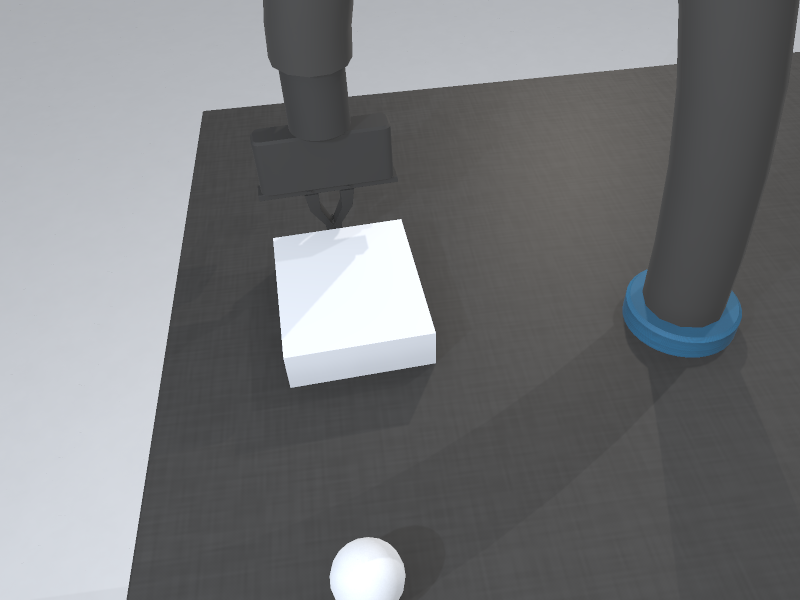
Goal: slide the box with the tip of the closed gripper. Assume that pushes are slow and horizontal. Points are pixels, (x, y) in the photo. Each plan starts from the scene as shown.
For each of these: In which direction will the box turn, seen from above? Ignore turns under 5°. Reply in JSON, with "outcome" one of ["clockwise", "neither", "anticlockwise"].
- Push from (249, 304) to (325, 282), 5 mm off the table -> {"outcome": "clockwise"}
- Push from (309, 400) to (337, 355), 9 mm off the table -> {"outcome": "neither"}
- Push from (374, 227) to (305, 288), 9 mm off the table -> {"outcome": "anticlockwise"}
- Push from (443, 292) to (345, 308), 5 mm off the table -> {"outcome": "neither"}
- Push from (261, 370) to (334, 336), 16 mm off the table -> {"outcome": "anticlockwise"}
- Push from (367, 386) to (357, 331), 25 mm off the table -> {"outcome": "neither"}
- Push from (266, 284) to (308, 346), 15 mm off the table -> {"outcome": "anticlockwise"}
